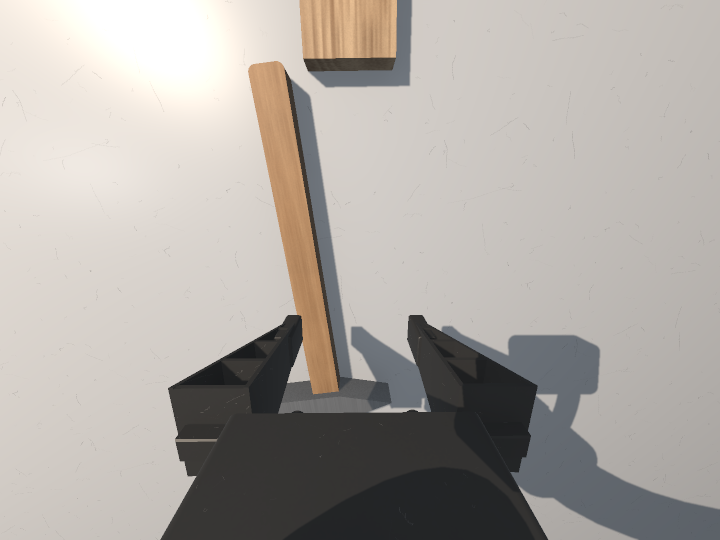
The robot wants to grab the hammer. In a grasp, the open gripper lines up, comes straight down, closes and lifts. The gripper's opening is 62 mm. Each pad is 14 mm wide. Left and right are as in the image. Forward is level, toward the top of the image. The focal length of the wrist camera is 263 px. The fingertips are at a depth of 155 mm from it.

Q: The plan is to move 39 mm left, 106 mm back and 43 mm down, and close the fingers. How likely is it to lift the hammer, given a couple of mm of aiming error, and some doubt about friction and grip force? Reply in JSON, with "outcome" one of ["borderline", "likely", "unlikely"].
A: {"outcome": "unlikely"}

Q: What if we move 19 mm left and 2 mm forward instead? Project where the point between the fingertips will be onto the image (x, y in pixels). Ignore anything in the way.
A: (322, 325)
